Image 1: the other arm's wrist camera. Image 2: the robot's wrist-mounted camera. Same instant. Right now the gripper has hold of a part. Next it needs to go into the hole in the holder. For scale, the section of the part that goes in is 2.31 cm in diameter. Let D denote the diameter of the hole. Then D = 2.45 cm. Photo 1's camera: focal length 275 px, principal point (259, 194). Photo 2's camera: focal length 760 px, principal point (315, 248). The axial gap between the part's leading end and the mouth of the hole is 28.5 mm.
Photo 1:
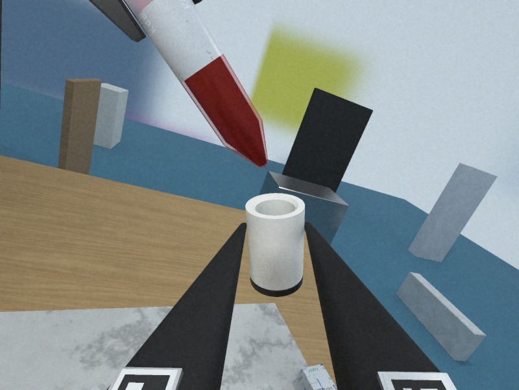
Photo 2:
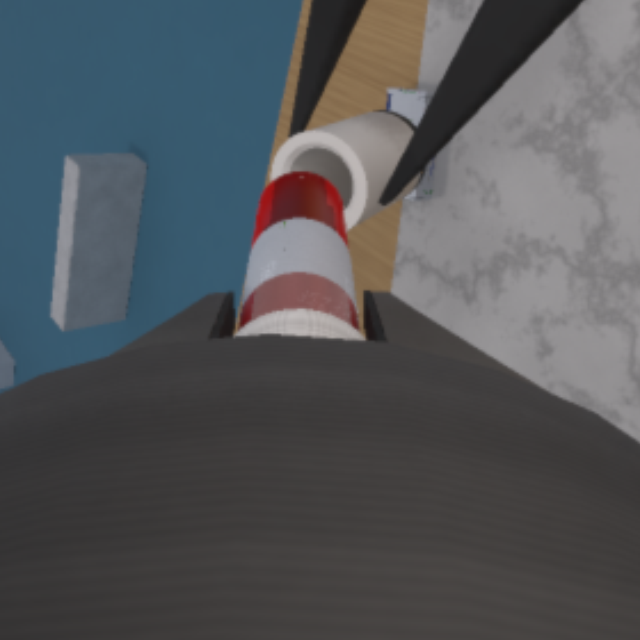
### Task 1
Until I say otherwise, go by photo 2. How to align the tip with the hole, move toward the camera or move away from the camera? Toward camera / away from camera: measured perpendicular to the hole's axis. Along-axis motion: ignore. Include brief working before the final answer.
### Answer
Photo 2: tip at (301, 186), hole at (317, 185)
Photo 1: tip at (263, 165), hole at (274, 204)
Let g be the gap along the axis, d the offset away from photo 2's camera, and s the offset downward in photo 2
s ≈ -1.6 mm
In photo 2 it looks 4.6 mm out along the axis: 0.51 g + 0.86 d + 0.01 s = 4.6
In photo 1 it looks 21.3 mm out along the axis: 0.9 g + 0.35 d + 0.25 s = 21.3
Solving: g = 28.6 mm, d = -11.6 mm
So: Away

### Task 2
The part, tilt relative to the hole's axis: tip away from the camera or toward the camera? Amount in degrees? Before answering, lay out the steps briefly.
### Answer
Tip at (301, 186)
50 mm back along its center line: (300, 257)
If it were straight, that would be at (198, 230)
The difference has a component of 65.8 px toward the camera
At about 3.4 px/mm, that's 65.8 / 3.4 = 19.4 mm
Its tail end leans asin(19.4 / 50) = 23° that way, so its tip points away from the camera
So: Away, 23°

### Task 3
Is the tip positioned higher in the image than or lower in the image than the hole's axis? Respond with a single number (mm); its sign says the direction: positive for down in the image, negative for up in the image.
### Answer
-1.6

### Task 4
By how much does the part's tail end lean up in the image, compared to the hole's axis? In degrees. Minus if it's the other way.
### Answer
-18
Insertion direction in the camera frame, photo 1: [0.04, 0.92, 0.40]
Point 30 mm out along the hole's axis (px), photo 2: (270, 205)
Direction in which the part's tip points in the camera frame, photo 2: [-0.01, -0.40, 0.92]
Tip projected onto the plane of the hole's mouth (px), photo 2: (344, 168)
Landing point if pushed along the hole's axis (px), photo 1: (265, 212)
